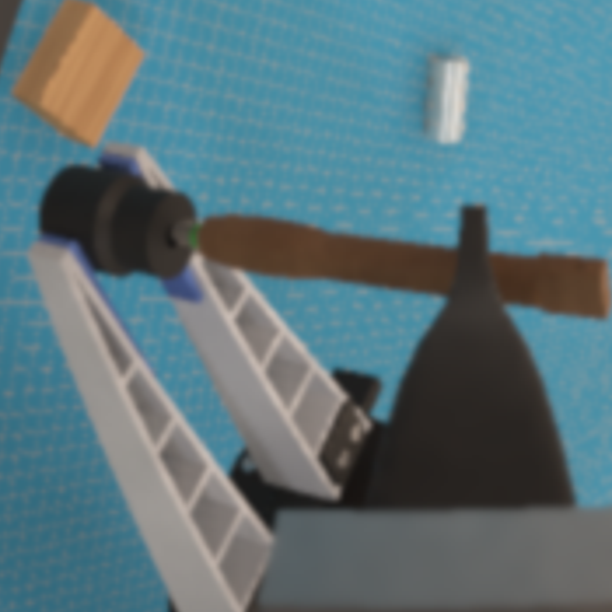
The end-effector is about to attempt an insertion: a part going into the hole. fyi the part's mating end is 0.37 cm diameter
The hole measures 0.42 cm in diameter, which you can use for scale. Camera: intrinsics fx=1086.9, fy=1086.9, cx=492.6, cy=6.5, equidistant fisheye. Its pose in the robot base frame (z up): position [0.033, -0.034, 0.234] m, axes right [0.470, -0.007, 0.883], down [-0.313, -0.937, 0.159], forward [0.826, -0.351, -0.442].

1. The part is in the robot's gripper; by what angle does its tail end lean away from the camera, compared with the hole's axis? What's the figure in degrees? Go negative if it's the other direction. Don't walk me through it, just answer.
0
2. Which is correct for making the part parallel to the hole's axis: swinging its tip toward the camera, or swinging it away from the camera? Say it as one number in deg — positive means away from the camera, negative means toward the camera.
0
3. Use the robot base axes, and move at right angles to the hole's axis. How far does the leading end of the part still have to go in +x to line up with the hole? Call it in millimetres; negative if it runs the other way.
1
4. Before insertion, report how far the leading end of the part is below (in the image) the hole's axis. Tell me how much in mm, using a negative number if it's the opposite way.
-1
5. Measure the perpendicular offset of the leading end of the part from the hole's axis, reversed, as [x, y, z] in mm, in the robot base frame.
[0.6, -1.4, 0.0]
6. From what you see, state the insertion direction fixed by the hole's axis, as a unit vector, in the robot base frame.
[-0.16, -0.05, -0.99]
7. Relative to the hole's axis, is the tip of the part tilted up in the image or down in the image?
Down
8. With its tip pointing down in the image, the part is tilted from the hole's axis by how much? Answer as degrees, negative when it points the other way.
2
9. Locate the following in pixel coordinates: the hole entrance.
(173, 235)
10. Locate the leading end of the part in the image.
(174, 231)
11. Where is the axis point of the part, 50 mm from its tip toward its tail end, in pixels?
(465, 274)
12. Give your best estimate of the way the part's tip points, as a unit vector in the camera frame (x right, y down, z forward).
[-0.95, -0.04, 0.31]
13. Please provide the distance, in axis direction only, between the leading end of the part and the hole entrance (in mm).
1 mm
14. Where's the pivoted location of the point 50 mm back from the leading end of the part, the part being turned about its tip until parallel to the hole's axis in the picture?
(463, 282)
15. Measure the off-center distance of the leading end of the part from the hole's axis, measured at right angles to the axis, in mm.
2 mm
